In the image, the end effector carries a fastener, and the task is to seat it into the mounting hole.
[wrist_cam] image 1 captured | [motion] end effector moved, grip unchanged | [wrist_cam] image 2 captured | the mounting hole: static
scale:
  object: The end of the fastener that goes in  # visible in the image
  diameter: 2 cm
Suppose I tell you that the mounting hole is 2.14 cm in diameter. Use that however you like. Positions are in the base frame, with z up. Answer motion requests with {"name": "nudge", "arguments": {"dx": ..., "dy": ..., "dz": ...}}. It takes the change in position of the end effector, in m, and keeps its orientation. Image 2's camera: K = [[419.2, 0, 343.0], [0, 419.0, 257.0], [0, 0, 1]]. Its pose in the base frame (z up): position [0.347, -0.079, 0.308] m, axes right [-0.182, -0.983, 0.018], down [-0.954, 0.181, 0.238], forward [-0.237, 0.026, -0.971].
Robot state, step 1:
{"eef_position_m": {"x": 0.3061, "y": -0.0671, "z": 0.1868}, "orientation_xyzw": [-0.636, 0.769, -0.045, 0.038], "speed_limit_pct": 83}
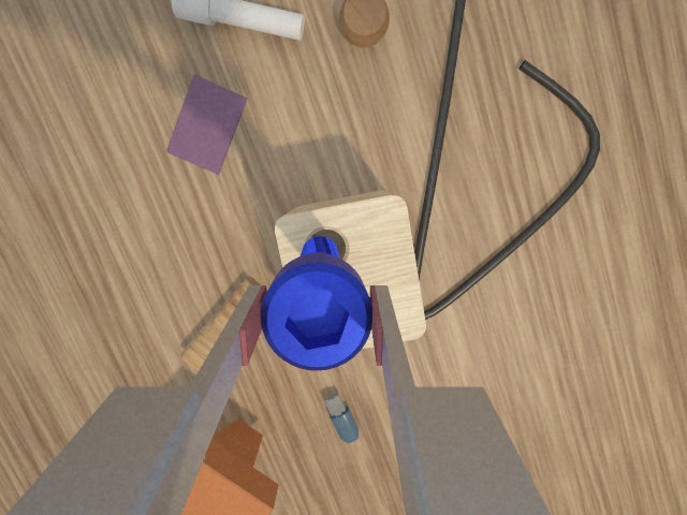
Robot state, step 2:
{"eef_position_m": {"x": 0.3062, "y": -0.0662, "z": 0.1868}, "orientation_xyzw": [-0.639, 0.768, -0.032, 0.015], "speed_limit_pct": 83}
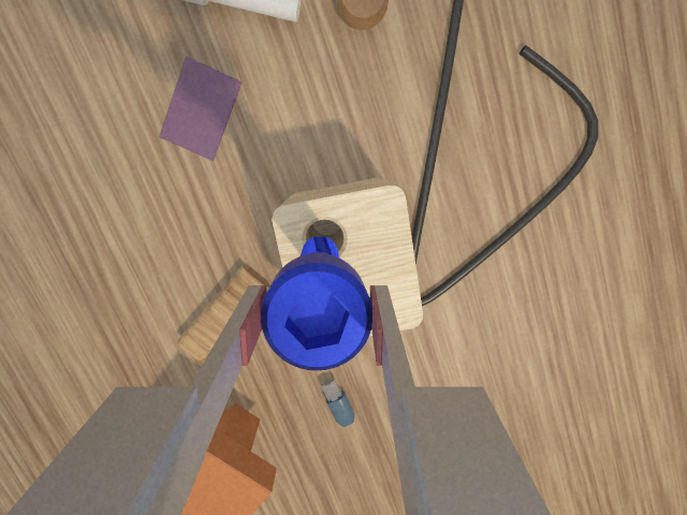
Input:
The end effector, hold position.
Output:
{"name": "nudge", "arguments": {"dx": 0.0000, "dy": 0.0000, "dz": 0.0000}}
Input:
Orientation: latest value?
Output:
[-0.639, 0.768, -0.032, 0.015]
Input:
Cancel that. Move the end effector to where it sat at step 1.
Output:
{"name": "nudge", "arguments": {"dx": -0.0001, "dy": -0.0009, "dz": 0.0000}}
